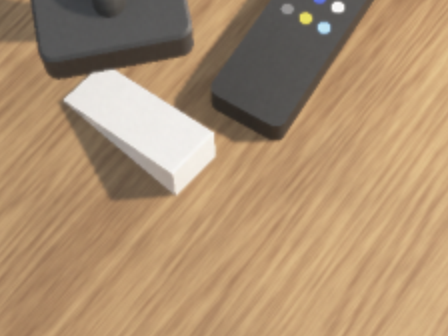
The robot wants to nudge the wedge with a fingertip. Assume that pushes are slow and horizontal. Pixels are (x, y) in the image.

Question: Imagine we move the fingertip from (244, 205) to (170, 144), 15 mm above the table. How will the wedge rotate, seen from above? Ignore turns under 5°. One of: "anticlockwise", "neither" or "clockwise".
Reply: neither
